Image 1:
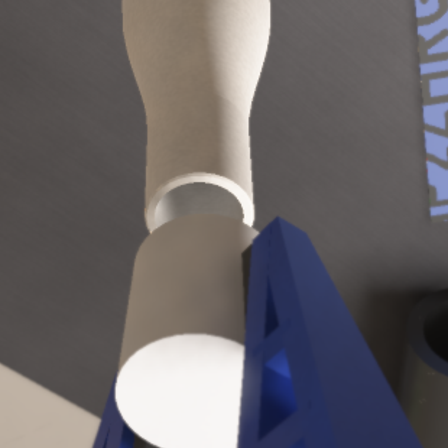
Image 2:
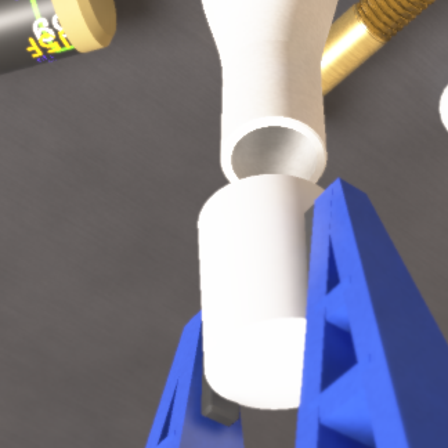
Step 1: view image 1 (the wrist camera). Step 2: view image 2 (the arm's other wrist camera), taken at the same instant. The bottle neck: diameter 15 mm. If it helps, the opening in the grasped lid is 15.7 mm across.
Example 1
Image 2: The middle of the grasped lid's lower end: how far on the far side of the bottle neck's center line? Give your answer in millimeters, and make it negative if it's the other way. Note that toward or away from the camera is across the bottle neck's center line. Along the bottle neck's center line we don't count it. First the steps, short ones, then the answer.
Image 2: leading end at (268, 222), bottle neck at (274, 160)
Image 1: leading end at (207, 272), bottle neck at (199, 217)
Let g be the gap along the axis, d the offset away from image 2's camera, and s the offset to the right in image 2
s ≈ -0.9 mm
In image 2 it looks 8.3 mm out along the axis: 0.63 g + 0.78 d = 8.3
In image 1 it looks 7.2 mm out along the axis: 0.64 g - 0.77 d + 0.01 s = 7.2
Solving: g = 12.2 mm, d = 0.8 mm
Answer: 0.8
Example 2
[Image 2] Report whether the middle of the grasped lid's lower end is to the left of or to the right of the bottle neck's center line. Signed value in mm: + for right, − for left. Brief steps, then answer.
Leading end at (268, 222), bottle neck at (274, 160)
Gap along the axis ≈ 12.1 mm
Pushed straight on, it lands at (267, 165)
Its miss has a component of 6.4 px left
Scale that way ≈ 7.04 px/mm
Offset = 6.4 / 7.04 = 0.9 mm
Answer: -0.9
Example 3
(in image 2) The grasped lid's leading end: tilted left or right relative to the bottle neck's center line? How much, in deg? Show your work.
Leading end at (268, 222)
20 mm back along its center line: (280, 341)
If it were straight, that would be at (270, 331)
The difference has a component of 9.2 px right
At about 8.09 px/mm, that's 9.2 / 8.09 = 1.1 mm
Its rear end leans asin(1.1 / 20) = 3° that way, so its leading end points left
Answer: Left, 3 degrees
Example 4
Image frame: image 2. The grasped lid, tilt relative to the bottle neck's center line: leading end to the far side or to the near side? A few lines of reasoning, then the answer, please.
Leading end at (268, 222)
20 mm back along its center line: (280, 341)
If it were straight, that would be at (270, 331)
The difference has a component of 10.5 px to the far side
At about 5.45 px/mm, that's 10.5 / 5.45 = 1.9 mm
Its rear end leans asin(1.9 / 20) = 5° that way, so its leading end points to the near side
Answer: Near side
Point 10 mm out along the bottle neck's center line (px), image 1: (200, 266)
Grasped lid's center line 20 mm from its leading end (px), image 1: (199, 375)
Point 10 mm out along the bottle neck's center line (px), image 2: (275, 207)
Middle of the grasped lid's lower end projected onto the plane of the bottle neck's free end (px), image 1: (205, 212)
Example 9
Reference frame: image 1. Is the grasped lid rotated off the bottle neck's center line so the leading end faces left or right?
Right
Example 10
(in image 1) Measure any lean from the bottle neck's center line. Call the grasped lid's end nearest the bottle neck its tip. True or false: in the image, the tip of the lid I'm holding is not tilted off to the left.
True
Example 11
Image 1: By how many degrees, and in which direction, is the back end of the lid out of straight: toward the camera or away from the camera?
6°, toward the camera
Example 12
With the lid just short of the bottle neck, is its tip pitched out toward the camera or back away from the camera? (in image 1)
Back away from the camera
